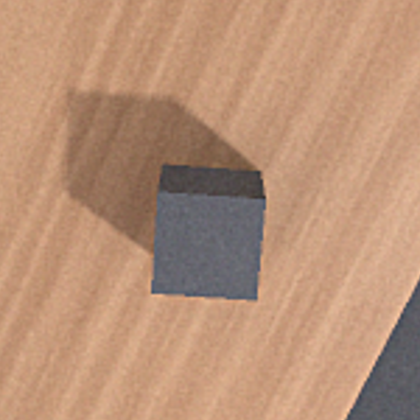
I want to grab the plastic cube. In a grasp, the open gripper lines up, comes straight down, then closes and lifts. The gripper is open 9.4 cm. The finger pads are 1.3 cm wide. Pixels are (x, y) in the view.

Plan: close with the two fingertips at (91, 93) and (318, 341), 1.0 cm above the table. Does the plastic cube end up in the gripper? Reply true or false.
true
